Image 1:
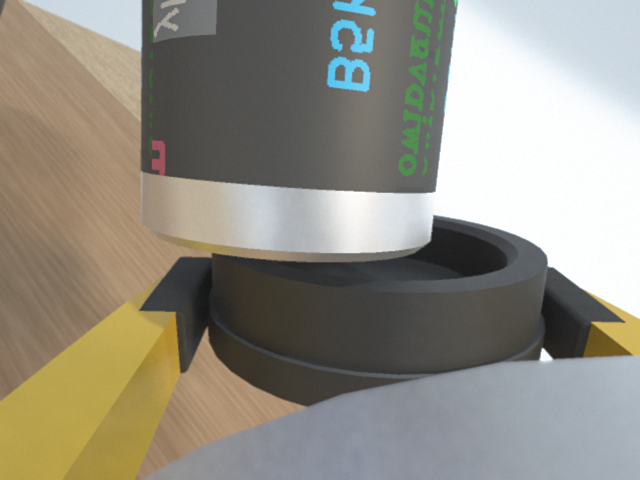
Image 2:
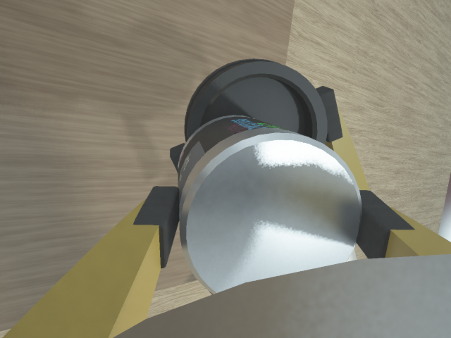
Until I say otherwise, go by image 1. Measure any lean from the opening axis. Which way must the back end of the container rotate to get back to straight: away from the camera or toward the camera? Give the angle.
Toward the camera, 4°
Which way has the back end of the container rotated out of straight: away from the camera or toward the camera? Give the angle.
Away from the camera, 4°
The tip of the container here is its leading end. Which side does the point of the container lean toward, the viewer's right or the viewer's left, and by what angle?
The viewer's left, 2°
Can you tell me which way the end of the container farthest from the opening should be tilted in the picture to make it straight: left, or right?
Left
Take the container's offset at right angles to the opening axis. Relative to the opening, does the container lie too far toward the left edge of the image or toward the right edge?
It lies too far toward the left edge.
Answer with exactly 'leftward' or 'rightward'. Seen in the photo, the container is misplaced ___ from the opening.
leftward
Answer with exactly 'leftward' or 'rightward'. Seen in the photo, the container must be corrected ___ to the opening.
rightward
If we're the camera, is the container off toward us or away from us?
toward us
